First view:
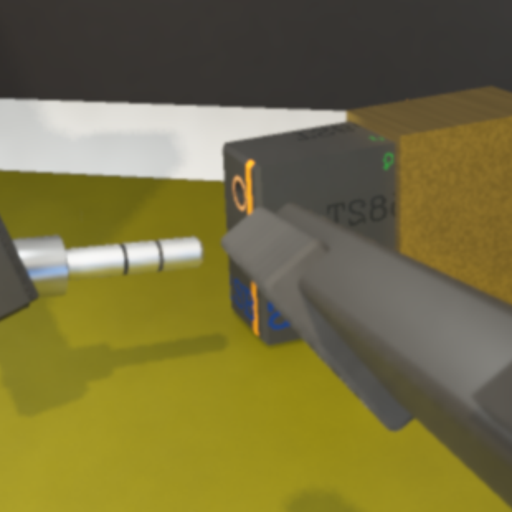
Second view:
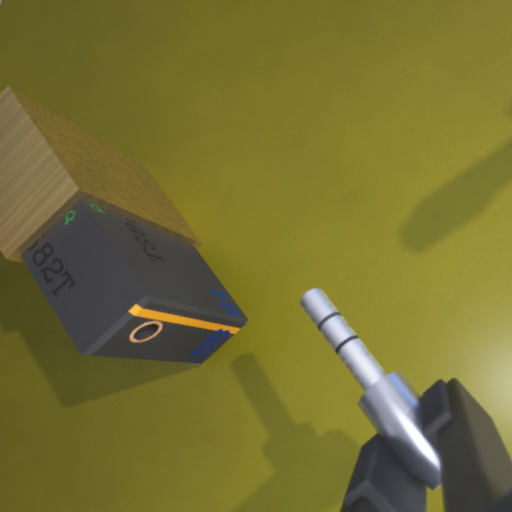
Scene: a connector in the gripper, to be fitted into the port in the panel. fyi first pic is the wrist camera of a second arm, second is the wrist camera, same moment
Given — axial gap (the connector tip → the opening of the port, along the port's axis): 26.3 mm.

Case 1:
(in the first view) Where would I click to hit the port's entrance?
x=239, y=193
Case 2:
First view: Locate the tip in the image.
x=200, y=251
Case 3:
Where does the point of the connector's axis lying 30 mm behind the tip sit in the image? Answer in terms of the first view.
x=60, y=265
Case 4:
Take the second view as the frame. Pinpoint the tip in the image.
x=309, y=294
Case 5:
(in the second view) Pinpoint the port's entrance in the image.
x=146, y=331
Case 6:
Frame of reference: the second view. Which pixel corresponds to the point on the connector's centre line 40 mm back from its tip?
x=407, y=424
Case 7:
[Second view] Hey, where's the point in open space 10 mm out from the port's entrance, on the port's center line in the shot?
x=164, y=359
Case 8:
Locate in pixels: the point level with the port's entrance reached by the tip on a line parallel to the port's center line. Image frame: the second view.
x=250, y=220
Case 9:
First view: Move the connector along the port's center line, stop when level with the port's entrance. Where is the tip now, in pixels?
x=315, y=229
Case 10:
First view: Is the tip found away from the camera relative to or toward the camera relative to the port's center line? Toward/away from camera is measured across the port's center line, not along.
toward
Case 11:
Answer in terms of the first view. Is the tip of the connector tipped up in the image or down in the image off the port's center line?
down
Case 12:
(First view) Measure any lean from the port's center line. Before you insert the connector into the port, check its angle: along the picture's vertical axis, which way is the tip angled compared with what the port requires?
Down
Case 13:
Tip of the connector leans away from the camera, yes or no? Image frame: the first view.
Yes
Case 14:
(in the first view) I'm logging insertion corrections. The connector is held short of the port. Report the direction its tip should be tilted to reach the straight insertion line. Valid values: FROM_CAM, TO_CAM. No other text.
TO_CAM
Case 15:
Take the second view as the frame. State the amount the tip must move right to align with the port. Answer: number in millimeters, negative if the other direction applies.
-38
